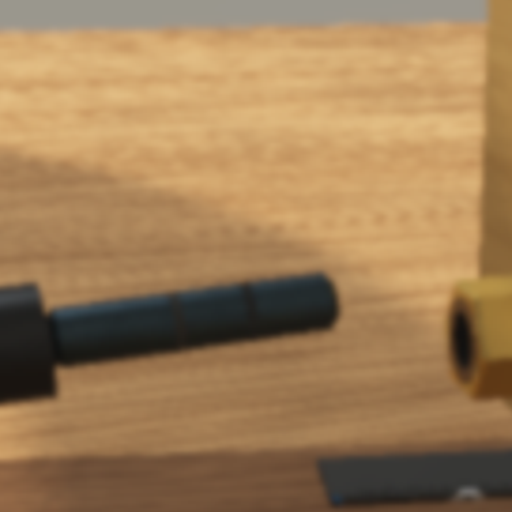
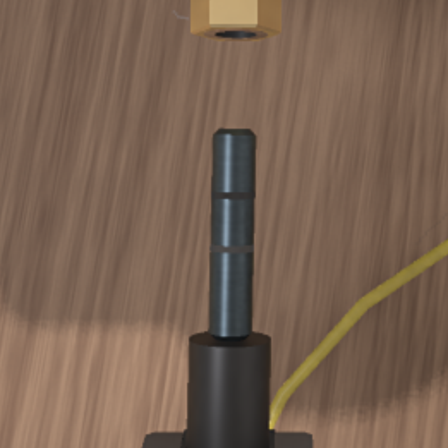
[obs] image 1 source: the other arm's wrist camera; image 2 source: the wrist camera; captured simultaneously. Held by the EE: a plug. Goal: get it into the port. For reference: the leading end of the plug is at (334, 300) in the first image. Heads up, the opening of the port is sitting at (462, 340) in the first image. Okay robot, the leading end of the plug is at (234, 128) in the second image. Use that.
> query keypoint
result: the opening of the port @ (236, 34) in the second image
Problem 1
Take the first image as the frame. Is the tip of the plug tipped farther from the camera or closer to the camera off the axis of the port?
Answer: Closer
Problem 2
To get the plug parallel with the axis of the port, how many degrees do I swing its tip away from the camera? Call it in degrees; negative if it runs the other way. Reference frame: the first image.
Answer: 2
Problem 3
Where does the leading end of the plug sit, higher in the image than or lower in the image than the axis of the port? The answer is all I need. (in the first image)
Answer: Higher
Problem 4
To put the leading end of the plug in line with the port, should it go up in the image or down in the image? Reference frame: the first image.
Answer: Down
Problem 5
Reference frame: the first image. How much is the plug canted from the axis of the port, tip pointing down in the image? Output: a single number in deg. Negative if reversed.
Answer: -4
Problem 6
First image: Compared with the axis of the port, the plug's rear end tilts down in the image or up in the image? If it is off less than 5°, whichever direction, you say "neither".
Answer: neither
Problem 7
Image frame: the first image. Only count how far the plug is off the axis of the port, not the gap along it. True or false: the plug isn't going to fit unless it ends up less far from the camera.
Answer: False
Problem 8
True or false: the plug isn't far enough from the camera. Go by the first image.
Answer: True
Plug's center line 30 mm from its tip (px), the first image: (47, 339)
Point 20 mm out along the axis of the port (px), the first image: (286, 354)
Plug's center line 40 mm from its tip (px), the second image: (228, 409)
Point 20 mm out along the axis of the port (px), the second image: (234, 166)
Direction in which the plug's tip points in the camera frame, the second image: [0.02, -1.00, 0.05]
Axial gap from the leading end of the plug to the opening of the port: 14.8 mm
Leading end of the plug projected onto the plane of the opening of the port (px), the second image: (235, 27)
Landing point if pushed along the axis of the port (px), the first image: (465, 291)
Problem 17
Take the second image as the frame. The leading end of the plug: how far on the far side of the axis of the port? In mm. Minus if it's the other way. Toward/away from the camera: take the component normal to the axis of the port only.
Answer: -5.7
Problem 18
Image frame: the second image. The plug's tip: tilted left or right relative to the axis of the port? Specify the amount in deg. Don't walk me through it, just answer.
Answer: Right, 1°
